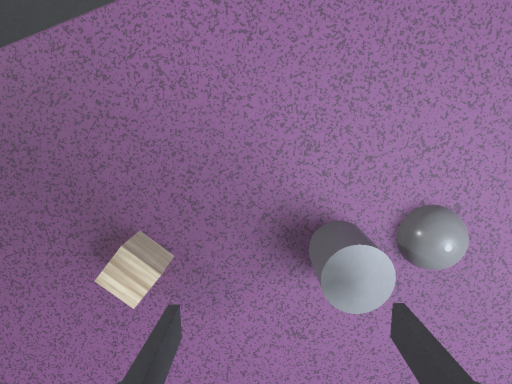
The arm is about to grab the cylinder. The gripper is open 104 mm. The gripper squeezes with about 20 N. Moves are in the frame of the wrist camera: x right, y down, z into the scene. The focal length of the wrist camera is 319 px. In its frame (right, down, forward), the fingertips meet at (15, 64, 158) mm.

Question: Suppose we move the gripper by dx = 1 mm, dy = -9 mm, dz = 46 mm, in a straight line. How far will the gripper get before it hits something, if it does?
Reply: About 28 mm

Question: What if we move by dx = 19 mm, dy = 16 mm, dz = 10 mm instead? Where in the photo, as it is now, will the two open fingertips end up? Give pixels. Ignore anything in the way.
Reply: (221, 344) and (420, 344)

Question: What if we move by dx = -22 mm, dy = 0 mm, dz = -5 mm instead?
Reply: (133, 325) and (350, 324)
